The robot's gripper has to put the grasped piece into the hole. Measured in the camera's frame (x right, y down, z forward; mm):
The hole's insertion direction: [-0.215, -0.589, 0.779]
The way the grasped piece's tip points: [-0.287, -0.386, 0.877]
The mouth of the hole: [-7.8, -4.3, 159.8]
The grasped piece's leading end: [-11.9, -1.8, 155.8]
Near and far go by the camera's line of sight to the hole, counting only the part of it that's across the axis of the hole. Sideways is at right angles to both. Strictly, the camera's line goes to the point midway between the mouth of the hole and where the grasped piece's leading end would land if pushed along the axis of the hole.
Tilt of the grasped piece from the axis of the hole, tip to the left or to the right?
left
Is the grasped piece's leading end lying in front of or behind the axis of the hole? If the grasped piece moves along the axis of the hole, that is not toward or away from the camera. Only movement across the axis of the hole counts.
in front
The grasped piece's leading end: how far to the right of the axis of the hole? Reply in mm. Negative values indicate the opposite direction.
-5
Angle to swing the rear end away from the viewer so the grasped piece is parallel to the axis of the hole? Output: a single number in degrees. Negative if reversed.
12
